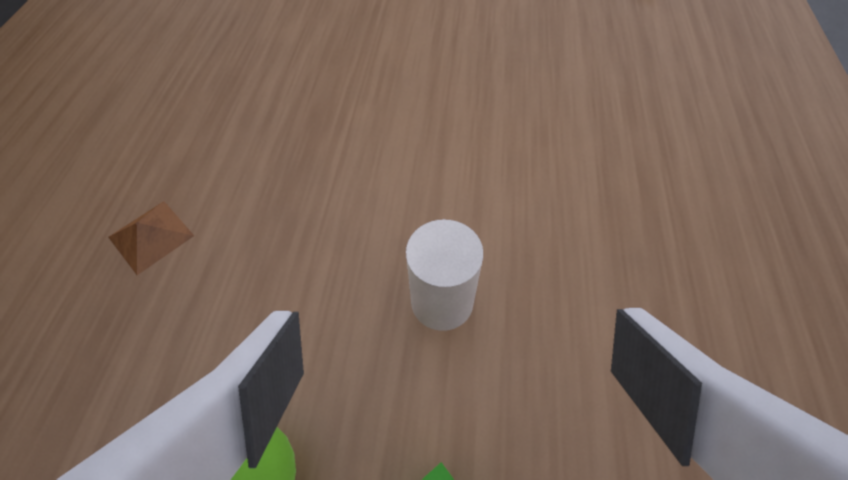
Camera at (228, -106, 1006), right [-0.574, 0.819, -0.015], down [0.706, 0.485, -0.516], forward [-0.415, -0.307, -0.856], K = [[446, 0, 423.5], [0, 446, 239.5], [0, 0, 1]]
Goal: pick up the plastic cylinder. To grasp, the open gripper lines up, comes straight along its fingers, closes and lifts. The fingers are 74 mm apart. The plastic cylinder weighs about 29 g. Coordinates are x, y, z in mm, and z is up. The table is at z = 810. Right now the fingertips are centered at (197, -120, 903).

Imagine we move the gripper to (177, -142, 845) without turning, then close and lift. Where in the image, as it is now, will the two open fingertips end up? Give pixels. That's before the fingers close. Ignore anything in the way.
(332, 316) and (526, 314)

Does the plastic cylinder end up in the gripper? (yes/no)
no
